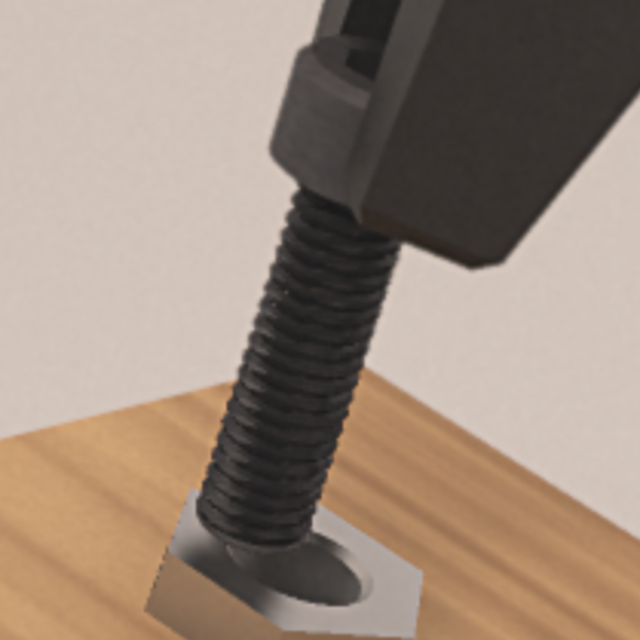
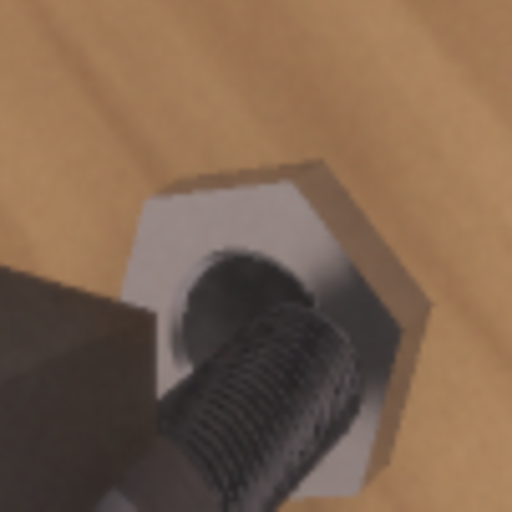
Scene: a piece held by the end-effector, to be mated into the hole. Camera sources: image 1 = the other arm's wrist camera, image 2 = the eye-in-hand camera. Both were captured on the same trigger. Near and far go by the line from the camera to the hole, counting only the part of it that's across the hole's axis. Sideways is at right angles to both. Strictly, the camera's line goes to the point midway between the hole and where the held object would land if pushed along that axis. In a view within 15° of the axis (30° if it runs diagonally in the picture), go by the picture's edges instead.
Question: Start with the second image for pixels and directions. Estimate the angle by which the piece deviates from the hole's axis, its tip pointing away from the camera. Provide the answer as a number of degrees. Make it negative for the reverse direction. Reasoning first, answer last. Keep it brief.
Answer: If it were straight, the piece would be seen about 31° from end-on
It's seen about 27° from end-on
Its back end leans 31 - 27 = 4° closer to the camera, so its tip points farther from the camera
Answer: 4

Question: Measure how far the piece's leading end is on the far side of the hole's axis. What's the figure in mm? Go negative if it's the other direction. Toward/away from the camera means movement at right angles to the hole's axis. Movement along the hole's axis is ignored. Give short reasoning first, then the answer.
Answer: The second image: tip at (301, 373), hole at (249, 342)
The first image: tip at (250, 525), hole at (300, 562)
Let g be the gap along the axis, d the offset away from the second image's camera, and s the offset downward in the second image
s ≈ 3.1 mm
In the second image it looks -1.5 mm out along the axis: 0.52 g + 0.86 d - 0.02 s = -1.5
In the first image it looks 1.1 mm out along the axis: 0.89 g + 0.39 d + 0.21 s = 1.1
Solving: g = 1.7 mm, d = -2.7 mm
Answer: -2.7
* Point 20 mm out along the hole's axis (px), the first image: (401, 309)
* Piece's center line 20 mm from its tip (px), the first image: (332, 267)
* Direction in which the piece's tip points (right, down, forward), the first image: [-0.33, 0.85, 0.40]
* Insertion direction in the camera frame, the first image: [-0.39, 0.86, 0.34]
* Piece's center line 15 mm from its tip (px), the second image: (206, 465)
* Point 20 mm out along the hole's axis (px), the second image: (88, 468)
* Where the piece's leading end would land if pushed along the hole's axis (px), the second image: (313, 363)
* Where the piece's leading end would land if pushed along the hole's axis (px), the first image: (242, 546)

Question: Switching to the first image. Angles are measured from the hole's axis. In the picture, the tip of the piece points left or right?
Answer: right

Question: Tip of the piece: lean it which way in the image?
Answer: Left
